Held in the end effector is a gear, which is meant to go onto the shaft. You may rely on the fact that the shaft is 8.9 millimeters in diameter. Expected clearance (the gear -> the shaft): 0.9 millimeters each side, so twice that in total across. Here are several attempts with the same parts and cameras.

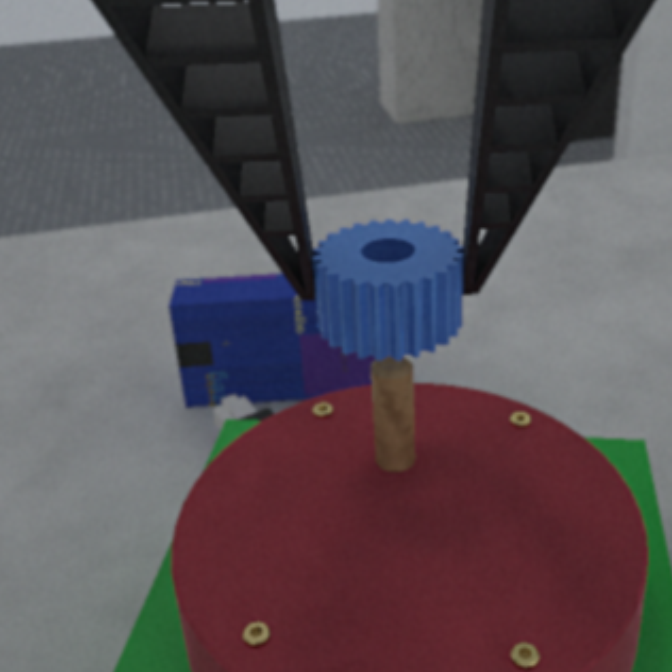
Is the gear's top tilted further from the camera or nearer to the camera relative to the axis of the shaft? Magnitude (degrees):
0°
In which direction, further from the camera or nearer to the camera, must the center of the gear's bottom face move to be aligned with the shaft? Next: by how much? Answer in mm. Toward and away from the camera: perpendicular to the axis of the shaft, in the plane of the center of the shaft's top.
0 mm
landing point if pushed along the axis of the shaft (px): [391, 362]

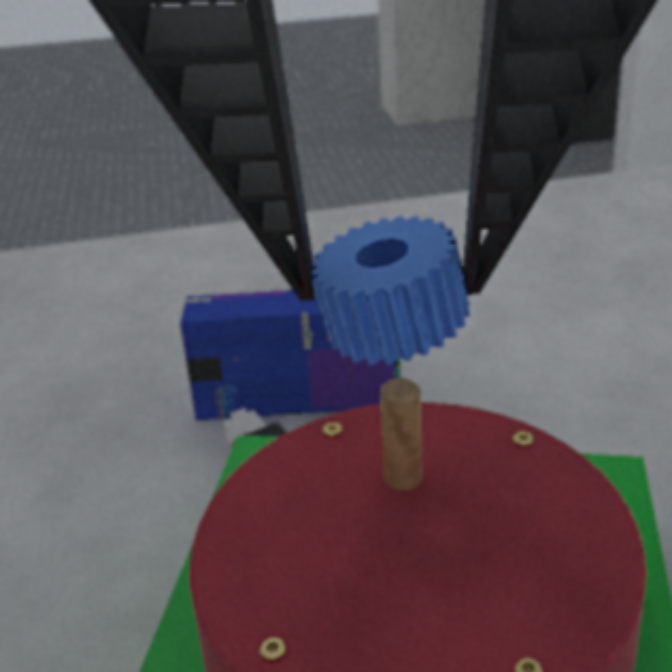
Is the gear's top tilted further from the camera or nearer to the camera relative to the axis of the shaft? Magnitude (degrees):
nearer, 3°
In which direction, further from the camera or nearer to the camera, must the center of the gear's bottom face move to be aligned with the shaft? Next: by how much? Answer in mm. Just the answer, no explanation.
further, 4 mm
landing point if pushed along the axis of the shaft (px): [401, 397]

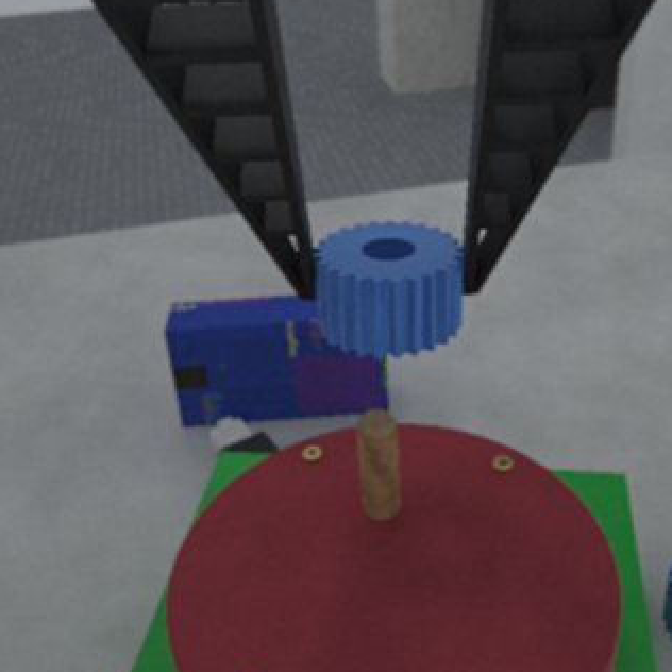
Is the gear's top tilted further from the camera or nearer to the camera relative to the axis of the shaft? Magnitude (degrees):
further, 4°
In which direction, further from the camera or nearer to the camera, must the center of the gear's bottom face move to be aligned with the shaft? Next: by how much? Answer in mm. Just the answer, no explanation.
0 mm
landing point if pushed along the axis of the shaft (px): [393, 416]

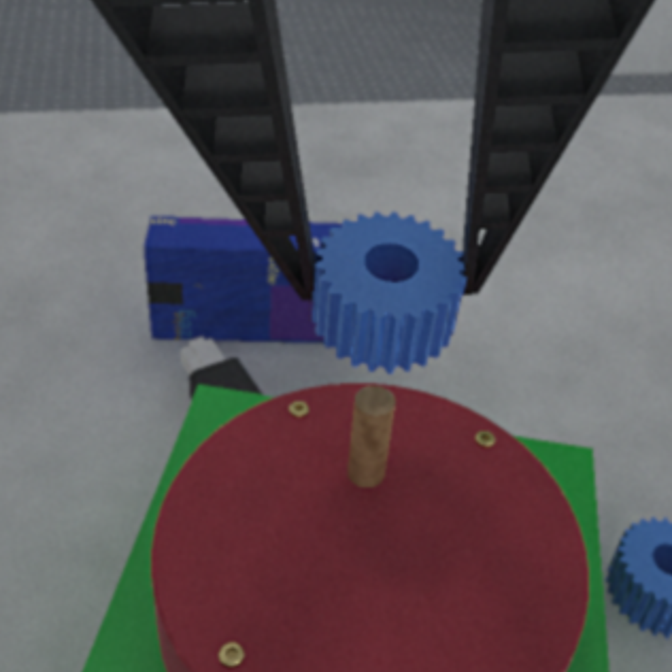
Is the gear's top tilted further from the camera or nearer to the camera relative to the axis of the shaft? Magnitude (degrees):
nearer, 8°
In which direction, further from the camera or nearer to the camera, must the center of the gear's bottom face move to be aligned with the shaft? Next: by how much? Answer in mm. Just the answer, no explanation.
nearer, 2 mm
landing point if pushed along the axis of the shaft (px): [375, 388]

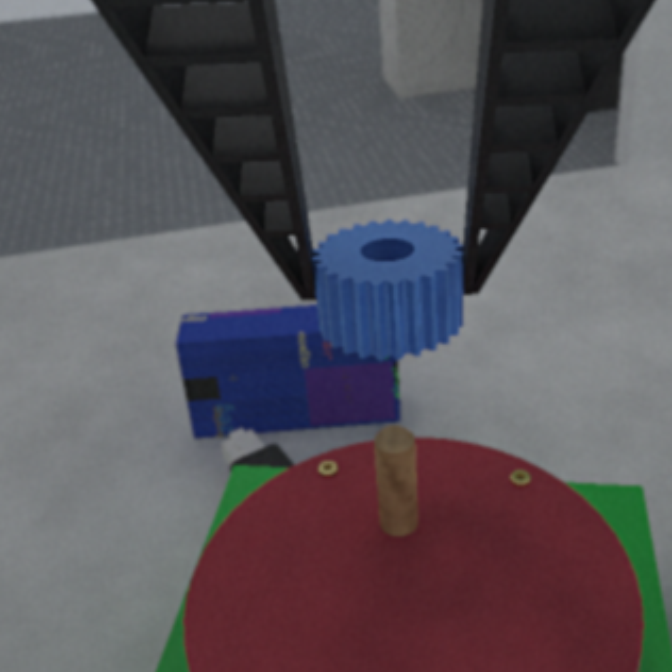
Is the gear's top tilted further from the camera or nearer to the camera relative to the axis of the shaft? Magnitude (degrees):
further, 3°
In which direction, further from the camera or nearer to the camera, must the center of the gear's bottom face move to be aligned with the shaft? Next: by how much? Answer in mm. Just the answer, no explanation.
nearer, 4 mm
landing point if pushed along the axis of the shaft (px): [396, 423]

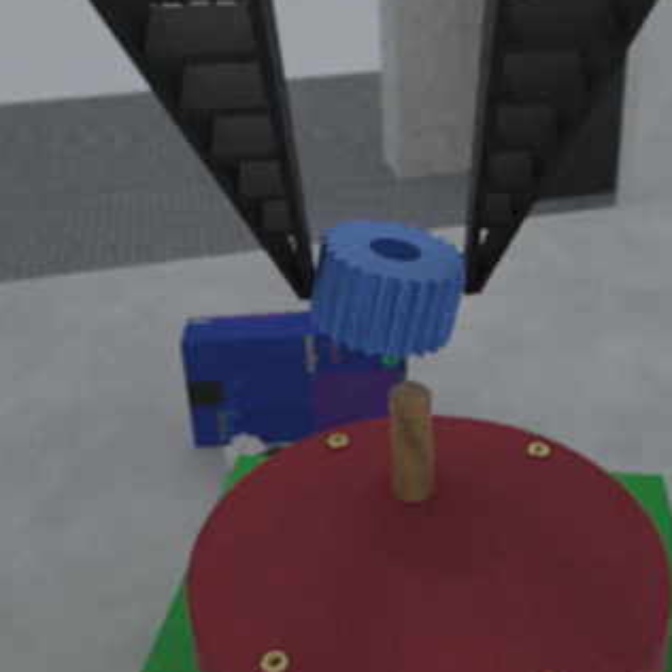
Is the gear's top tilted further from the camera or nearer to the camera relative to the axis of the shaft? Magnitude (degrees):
0°
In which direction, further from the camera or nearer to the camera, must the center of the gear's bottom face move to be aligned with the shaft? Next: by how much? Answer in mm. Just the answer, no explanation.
nearer, 2 mm
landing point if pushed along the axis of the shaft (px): [383, 384]

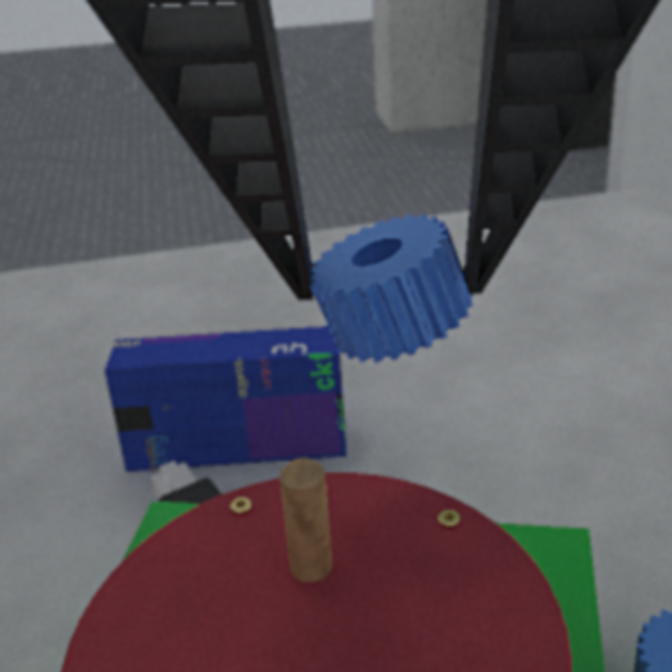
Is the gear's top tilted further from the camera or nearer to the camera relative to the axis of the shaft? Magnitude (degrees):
further, 2°
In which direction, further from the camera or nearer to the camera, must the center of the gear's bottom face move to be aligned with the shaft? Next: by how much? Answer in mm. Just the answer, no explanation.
nearer, 19 mm
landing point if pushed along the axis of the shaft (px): [406, 403]

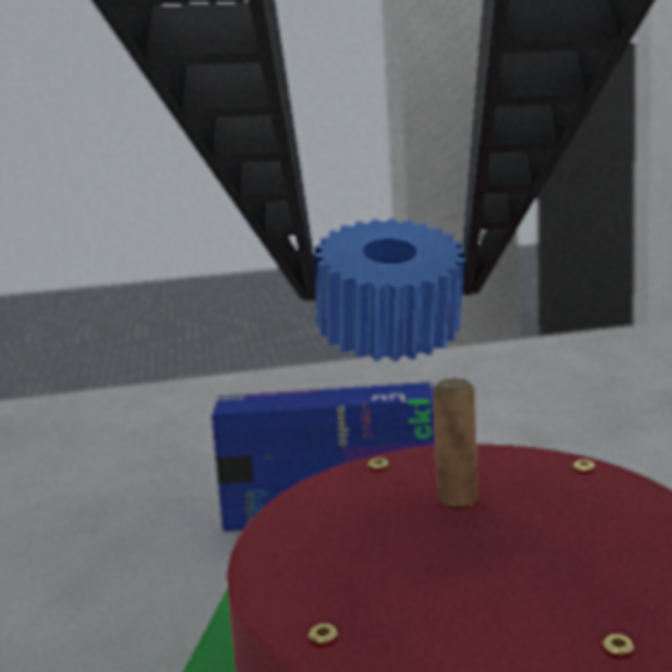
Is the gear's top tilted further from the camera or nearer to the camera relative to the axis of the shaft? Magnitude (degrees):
nearer, 17°
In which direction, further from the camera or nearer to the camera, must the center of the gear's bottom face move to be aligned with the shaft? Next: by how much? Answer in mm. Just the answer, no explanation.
further, 1 mm
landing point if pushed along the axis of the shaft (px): [391, 386]
